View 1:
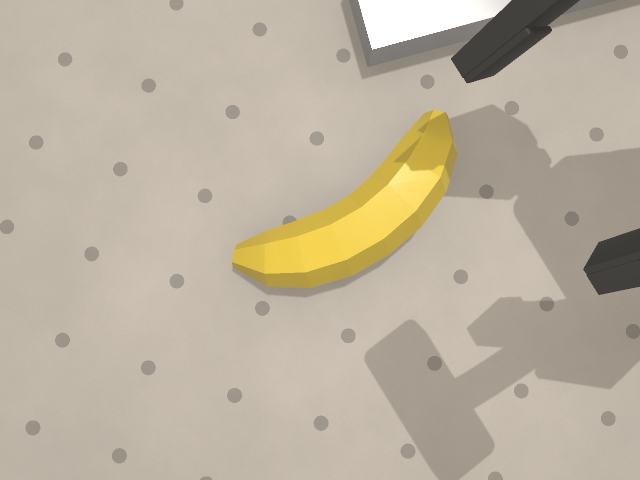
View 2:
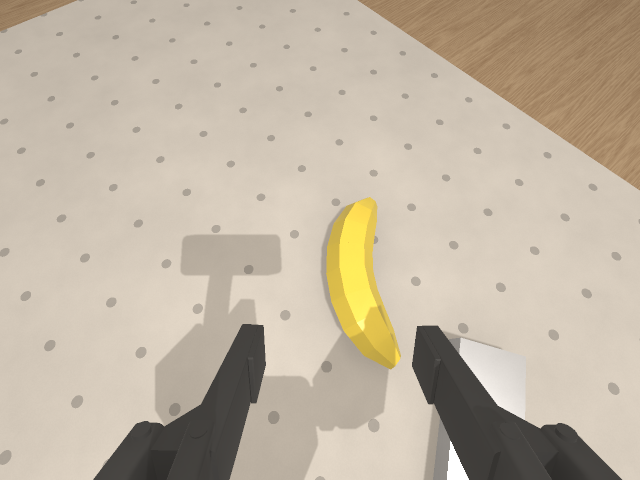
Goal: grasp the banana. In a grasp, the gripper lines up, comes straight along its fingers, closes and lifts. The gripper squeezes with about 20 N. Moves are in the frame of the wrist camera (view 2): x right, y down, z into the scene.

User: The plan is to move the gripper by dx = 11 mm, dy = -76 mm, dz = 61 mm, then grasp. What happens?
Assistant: The fingers miss it, and close on air.

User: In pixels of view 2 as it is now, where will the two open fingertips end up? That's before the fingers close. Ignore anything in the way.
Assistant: (299, 196) and (400, 197)

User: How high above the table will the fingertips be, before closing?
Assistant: 39 mm
